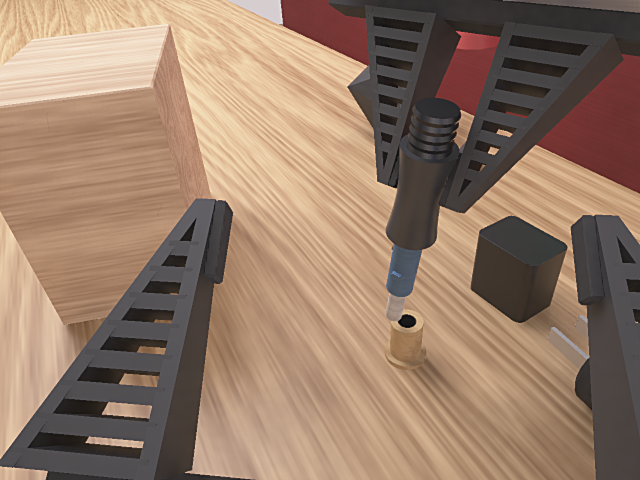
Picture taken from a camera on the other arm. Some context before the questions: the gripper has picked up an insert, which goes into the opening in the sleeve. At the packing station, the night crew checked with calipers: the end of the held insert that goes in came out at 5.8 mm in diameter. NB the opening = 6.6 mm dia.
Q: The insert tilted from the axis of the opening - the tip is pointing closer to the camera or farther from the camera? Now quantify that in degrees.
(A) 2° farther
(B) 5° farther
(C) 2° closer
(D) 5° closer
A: B

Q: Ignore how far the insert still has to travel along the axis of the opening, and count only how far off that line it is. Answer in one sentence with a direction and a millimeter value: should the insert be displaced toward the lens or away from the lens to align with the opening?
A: It should be displaced 3 mm away from the lens.
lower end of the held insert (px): [393, 315]
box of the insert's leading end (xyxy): [385, 308, 401, 321]
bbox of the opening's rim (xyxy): [397, 314, 416, 327]
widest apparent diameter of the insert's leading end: 16 px
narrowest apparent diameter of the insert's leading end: 12 px
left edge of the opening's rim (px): [397, 320]
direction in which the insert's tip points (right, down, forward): [-0.03, 0.74, 0.68]
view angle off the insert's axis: 40°
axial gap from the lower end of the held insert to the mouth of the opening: 5 mm
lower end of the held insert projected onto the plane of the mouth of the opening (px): [393, 325]
